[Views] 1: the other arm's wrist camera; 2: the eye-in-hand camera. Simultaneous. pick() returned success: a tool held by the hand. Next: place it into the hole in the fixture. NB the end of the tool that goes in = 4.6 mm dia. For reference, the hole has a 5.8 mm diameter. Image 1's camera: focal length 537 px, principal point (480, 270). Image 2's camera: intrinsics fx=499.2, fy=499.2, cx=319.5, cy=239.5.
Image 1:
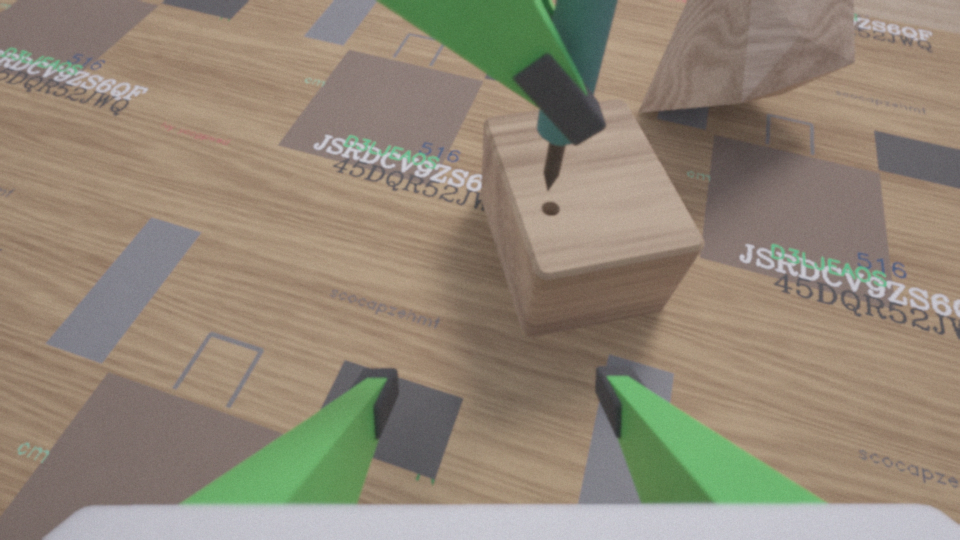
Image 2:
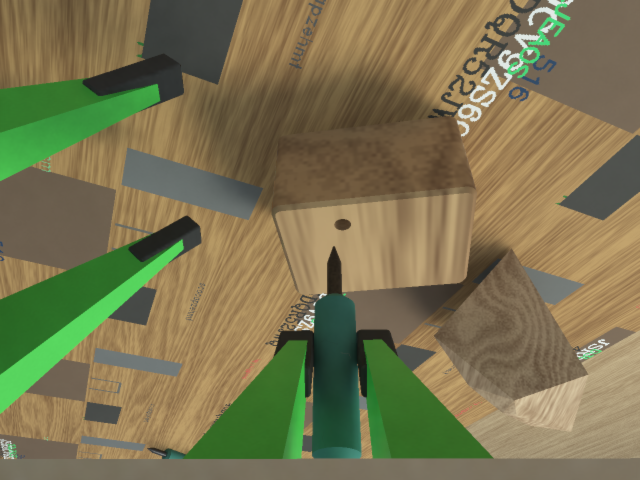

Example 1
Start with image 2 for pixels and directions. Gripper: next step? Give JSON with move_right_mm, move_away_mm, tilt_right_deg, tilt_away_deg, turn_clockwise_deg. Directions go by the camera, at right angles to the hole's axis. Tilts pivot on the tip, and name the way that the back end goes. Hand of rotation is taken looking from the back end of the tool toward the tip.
{"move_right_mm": 3.0, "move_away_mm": 3.2, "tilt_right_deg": 0, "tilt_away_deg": 0, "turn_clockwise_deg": 0}
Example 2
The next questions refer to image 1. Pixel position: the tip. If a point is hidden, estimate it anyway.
(548, 190)
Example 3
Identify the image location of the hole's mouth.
(550, 208)
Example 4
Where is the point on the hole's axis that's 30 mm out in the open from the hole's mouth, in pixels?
(567, 134)
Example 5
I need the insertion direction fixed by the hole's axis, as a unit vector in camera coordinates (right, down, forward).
[-0.03, 0.54, 0.84]
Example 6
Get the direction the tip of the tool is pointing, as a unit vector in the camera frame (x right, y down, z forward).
[-0.03, 0.54, 0.84]
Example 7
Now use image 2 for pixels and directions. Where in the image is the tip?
(333, 246)
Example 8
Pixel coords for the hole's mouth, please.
(342, 224)
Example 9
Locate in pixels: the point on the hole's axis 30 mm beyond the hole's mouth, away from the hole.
(344, 298)
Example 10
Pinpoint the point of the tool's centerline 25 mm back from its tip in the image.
(334, 313)
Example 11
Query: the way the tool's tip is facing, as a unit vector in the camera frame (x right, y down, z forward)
[0.01, -0.76, 0.65]
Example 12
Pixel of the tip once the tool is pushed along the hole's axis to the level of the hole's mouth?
(333, 218)
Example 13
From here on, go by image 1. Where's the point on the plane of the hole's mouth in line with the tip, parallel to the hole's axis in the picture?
(542, 217)
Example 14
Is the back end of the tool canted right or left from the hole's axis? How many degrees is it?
0°
